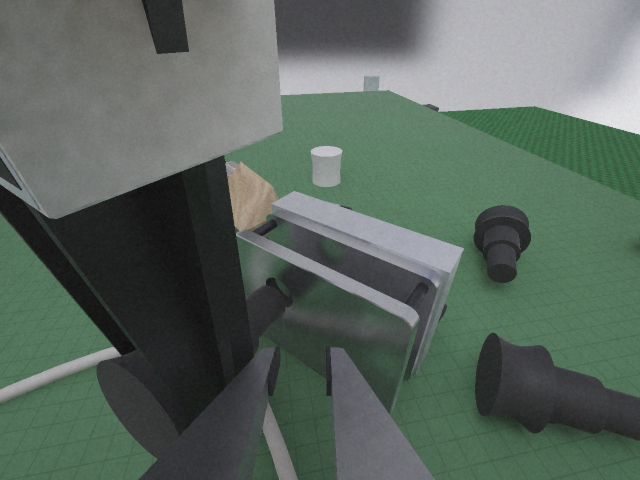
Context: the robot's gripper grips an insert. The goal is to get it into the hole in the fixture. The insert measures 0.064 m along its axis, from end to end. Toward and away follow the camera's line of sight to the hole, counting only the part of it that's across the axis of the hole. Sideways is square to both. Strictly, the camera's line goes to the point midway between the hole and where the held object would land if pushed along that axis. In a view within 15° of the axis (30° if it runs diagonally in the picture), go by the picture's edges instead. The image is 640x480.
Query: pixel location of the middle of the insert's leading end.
(271,301)

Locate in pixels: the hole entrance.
(279,292)

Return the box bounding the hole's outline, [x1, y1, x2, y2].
[265, 277, 292, 307]

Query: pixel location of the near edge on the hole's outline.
(285,286)

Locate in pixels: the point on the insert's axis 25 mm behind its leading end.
(233,333)

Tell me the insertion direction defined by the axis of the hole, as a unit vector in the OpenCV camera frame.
[0.60, -0.48, 0.64]

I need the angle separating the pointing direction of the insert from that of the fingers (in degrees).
78

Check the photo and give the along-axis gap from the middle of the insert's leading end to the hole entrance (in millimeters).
5.8

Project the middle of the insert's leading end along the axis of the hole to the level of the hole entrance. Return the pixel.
(279,293)

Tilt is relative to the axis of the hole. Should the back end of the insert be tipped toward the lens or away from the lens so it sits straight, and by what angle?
Away from the lens, 14°

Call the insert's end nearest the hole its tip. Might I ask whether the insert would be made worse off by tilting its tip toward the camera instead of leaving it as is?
No
